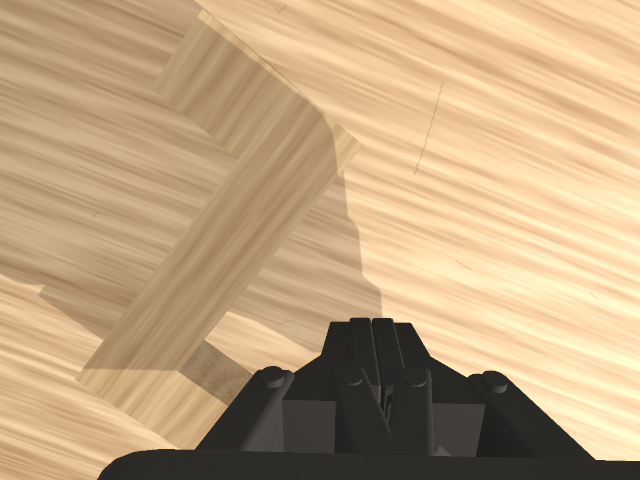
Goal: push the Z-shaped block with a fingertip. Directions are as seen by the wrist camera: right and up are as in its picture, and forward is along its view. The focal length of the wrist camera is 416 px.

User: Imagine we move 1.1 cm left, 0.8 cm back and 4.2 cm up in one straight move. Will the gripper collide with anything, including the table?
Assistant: Yes.
